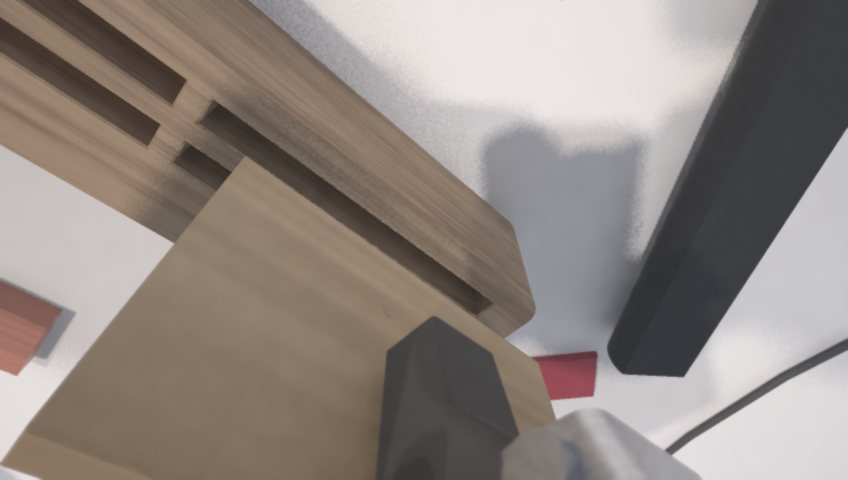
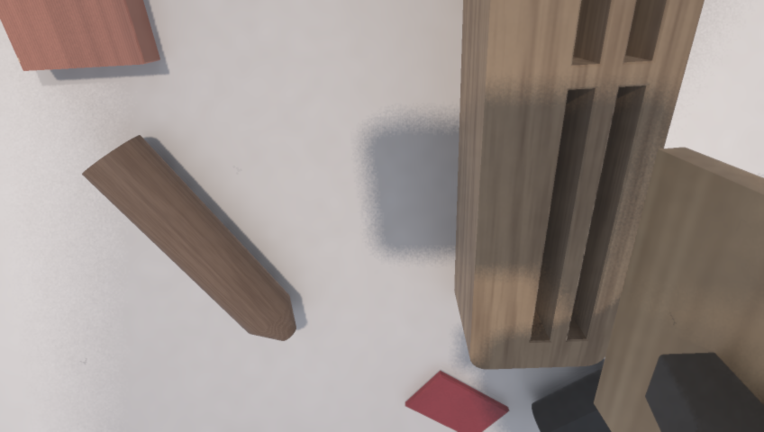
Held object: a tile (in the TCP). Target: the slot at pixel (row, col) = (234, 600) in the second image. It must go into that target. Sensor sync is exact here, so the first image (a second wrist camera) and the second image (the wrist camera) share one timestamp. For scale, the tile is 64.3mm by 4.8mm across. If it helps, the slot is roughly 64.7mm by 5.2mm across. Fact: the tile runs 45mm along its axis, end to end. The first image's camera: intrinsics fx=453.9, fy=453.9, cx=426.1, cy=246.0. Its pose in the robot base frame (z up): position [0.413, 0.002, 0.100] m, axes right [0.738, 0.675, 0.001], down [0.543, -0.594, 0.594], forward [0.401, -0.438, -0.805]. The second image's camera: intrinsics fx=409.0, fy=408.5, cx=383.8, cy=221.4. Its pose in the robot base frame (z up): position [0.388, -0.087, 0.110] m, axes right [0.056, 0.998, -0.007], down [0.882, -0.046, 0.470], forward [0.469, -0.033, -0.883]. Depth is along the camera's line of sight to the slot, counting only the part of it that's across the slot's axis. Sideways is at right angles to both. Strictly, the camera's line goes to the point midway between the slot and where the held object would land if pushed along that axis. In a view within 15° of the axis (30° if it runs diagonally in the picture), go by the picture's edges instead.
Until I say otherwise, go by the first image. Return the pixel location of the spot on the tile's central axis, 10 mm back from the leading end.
(406, 323)
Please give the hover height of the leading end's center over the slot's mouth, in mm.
11.9
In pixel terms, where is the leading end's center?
(405, 283)
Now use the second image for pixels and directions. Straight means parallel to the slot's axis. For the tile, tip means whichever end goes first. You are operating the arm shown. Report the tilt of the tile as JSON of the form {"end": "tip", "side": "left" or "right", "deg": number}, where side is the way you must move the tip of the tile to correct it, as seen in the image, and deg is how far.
{"end": "tip", "side": "right", "deg": 4}
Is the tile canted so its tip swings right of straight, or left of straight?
Left
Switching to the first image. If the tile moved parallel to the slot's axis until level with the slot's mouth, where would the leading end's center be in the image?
(408, 242)
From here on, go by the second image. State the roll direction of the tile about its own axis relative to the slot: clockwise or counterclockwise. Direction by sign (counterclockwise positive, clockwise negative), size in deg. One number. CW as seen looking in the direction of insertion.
0
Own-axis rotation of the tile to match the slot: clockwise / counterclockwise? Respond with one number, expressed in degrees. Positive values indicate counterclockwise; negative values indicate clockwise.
0
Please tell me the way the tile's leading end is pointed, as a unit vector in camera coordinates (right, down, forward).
[-0.07, -0.45, 0.89]
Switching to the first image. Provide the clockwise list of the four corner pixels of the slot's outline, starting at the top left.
(212, 100), (493, 303), (476, 316), (197, 123)
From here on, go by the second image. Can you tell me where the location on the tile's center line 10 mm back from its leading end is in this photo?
(663, 328)
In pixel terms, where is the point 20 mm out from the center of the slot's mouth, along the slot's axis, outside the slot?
(650, 288)
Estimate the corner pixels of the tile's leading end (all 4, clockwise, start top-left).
(657, 148), (683, 146), (612, 400), (593, 402)
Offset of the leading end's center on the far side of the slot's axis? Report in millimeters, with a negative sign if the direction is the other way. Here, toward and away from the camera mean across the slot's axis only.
7.8
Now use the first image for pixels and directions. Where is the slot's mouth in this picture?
(366, 226)
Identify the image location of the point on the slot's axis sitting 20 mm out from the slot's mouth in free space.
(352, 299)
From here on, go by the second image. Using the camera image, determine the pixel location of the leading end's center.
(630, 295)
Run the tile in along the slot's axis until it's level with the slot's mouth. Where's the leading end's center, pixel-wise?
(604, 264)
